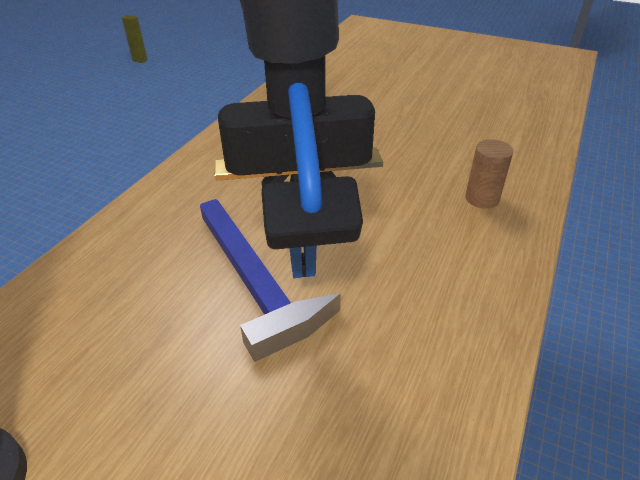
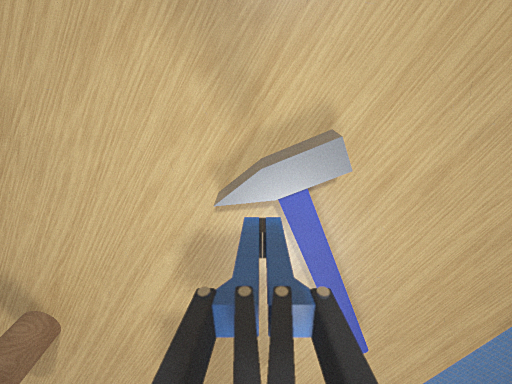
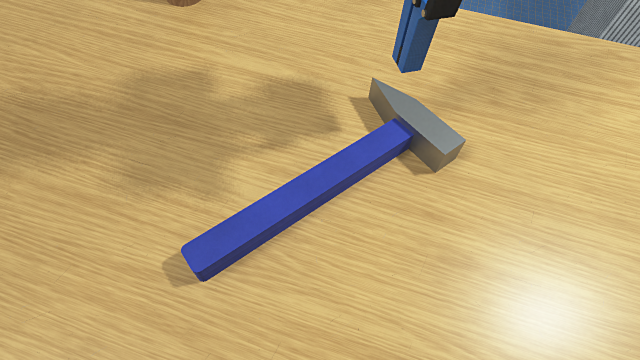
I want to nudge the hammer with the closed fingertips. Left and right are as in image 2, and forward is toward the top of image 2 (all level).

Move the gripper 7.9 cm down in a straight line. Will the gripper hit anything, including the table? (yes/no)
yes
